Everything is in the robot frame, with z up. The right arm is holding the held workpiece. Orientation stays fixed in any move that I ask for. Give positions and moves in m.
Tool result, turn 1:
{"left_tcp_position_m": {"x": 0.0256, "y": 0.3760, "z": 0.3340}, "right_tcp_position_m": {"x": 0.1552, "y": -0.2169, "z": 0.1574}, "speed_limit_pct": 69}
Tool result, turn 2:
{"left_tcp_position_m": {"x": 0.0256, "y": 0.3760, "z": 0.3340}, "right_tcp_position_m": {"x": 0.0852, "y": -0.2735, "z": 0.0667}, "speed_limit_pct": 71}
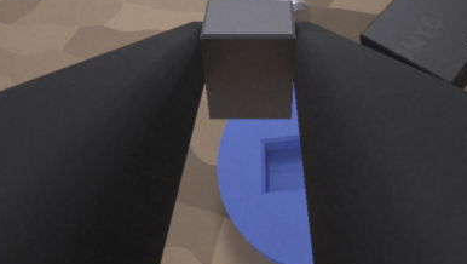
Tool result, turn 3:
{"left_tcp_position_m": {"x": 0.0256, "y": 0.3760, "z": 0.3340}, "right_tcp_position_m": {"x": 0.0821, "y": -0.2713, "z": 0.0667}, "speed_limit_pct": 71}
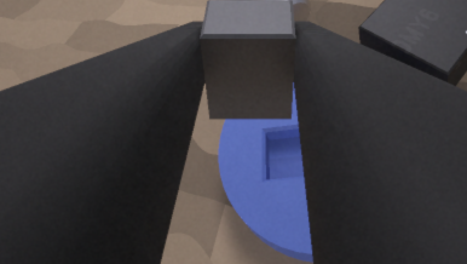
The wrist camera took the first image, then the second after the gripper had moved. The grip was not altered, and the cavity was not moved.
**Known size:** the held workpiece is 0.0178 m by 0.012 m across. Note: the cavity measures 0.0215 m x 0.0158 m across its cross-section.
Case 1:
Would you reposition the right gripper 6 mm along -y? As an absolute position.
{"x": 0.0821, "y": -0.2773, "z": 0.0667}
